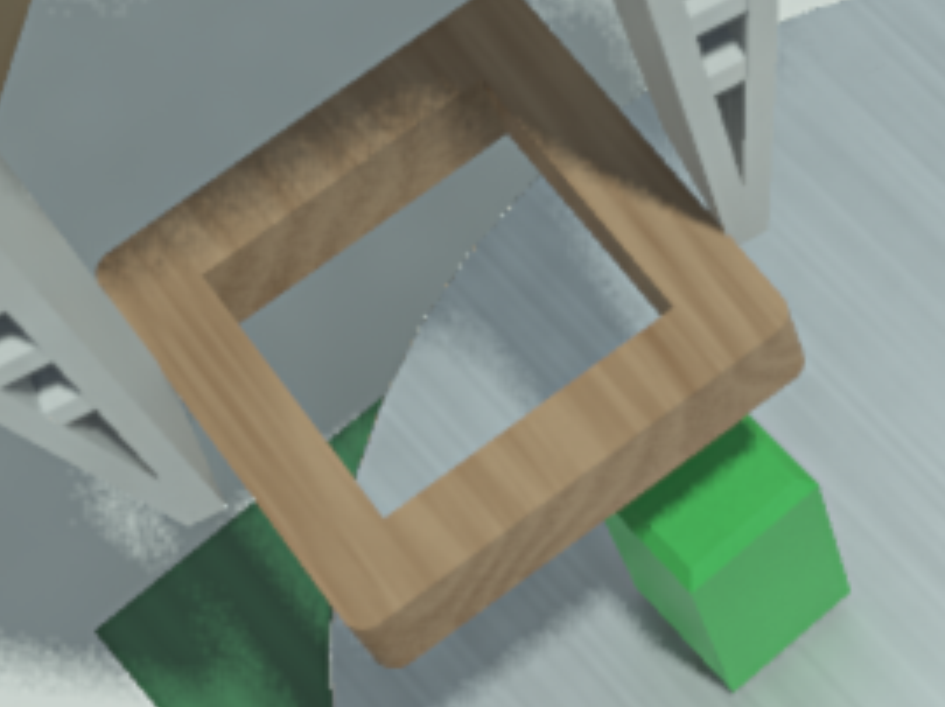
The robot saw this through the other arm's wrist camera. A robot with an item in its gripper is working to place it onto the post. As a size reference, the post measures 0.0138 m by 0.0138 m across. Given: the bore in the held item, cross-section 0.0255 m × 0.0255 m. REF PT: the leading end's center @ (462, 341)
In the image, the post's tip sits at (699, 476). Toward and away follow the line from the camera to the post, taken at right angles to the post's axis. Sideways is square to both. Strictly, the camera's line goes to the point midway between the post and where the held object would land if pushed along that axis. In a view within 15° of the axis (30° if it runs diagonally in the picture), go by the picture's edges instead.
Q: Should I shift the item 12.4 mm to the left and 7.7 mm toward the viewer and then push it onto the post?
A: Not yet. That move goes the wrong way. Turn the item 4.3° anticlockwise, as seen from its rear end. Move the item 12.4 mm to the right and 7.7 mm toward the viewer. Then guide it straight on.
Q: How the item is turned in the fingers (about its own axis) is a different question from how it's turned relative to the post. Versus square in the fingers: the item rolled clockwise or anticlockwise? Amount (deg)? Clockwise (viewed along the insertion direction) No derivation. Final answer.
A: Anticlockwise, 10.1°
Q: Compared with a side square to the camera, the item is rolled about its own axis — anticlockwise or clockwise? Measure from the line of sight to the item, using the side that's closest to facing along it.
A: Anticlockwise
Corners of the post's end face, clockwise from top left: (602, 475), (707, 387), (796, 478), (690, 568)
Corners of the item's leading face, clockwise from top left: (125, 317), (528, 33), (815, 366), (389, 680)
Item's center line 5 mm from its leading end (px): (445, 311)
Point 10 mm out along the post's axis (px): (679, 426)
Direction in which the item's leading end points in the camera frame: [0.14, 0.42, 0.90]
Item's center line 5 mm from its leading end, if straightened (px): (447, 311)
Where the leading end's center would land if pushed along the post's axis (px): (525, 462)
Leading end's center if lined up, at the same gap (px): (651, 355)
